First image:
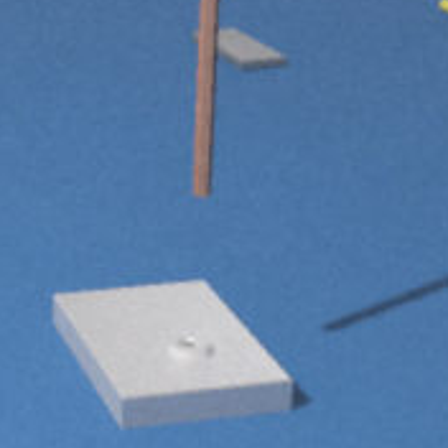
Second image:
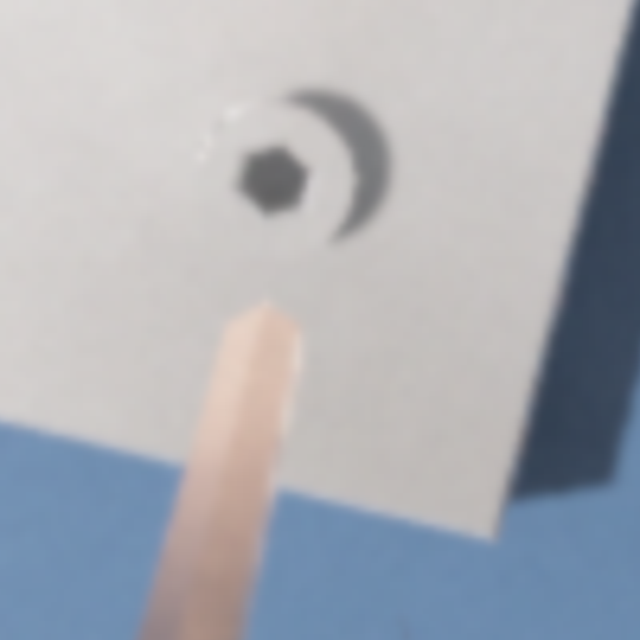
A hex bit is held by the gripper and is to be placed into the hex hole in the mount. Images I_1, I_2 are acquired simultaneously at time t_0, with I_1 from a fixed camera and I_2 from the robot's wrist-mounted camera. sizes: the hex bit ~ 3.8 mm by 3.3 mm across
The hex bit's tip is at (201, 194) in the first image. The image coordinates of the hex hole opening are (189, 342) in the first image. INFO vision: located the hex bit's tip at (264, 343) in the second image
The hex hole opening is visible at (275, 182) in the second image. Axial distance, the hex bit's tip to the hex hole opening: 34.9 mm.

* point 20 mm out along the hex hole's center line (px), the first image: (194, 259)
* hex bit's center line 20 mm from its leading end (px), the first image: (205, 104)
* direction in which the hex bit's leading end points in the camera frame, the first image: [0.03, 0.90, 0.43]
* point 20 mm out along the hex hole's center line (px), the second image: (260, 262)
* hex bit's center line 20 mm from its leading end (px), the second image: (234, 466)
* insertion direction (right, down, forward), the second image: [-0.01, -0.08, 1.00]
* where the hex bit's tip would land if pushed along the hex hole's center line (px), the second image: (288, 190)
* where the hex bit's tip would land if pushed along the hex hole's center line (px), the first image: (193, 343)
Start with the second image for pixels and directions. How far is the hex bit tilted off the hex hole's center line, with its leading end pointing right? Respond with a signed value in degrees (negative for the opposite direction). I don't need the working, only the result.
1
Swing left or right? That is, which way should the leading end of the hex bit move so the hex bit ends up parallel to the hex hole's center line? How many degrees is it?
left, 1°
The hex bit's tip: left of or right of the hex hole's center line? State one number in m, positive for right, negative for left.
0.0008
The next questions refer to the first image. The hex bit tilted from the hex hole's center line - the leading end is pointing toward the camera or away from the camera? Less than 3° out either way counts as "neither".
neither
